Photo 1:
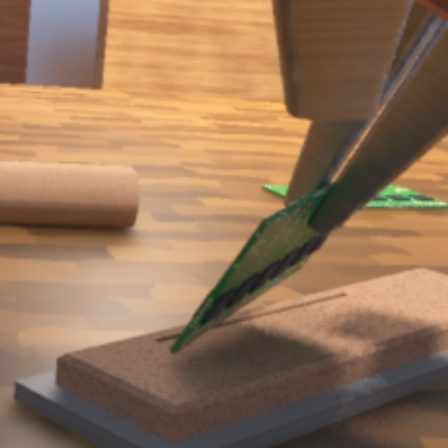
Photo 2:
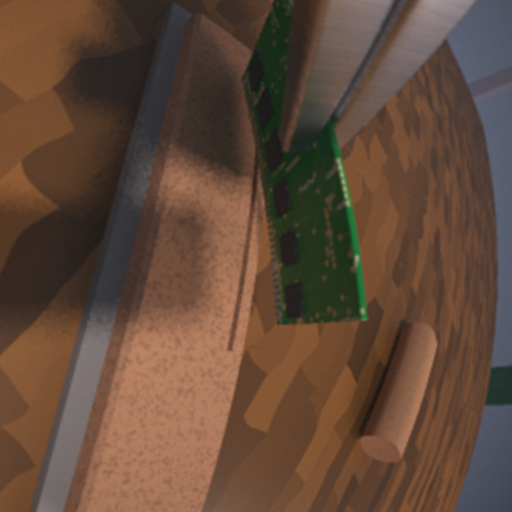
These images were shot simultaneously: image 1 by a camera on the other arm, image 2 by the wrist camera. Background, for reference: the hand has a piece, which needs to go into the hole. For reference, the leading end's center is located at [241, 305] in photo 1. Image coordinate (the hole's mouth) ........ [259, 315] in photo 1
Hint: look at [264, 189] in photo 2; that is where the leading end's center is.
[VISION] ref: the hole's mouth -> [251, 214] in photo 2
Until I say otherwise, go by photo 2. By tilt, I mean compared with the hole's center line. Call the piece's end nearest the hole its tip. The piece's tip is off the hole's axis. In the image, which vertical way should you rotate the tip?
Up
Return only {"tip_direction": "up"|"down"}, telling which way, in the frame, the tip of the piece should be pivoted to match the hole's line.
{"tip_direction": "up"}
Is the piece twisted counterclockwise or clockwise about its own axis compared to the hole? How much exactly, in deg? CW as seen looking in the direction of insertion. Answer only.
Counterclockwise, 17°
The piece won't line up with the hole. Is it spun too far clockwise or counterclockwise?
It's spun 17° too far counterclockwise.
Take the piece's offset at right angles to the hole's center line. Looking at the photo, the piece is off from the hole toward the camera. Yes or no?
No
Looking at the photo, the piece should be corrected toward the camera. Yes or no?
Yes
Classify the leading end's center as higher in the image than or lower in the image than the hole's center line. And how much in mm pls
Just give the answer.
Higher, 6.3 mm
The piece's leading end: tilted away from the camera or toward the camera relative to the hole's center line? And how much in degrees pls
Away, 27°
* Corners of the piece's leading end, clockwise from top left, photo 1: [172, 348], [294, 267], [298, 270], [176, 352]
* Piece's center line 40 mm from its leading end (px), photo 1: [322, 197]
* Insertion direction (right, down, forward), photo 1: [-0.08, 0.95, 0.29]
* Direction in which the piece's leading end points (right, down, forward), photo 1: [-0.46, 0.71, 0.53]
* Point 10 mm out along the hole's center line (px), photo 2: [275, 207]
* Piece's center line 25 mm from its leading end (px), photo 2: [295, 155]
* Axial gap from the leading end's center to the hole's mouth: 4.1 mm
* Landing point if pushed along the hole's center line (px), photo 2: [255, 192]
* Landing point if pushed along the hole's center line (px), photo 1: [240, 319]
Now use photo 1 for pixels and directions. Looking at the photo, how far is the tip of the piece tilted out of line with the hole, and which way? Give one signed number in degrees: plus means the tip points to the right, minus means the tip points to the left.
-26°
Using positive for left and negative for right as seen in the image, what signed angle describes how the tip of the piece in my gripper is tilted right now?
26°
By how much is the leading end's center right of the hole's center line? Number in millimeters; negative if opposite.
-5.3
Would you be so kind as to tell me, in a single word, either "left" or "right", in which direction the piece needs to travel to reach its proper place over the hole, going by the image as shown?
right
